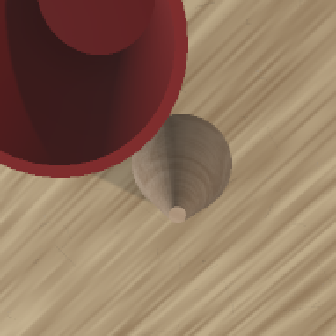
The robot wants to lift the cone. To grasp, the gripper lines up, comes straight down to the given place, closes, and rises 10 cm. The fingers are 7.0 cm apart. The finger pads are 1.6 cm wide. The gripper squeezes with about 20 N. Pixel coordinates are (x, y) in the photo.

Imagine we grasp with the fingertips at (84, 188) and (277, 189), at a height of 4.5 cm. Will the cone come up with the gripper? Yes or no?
Yes
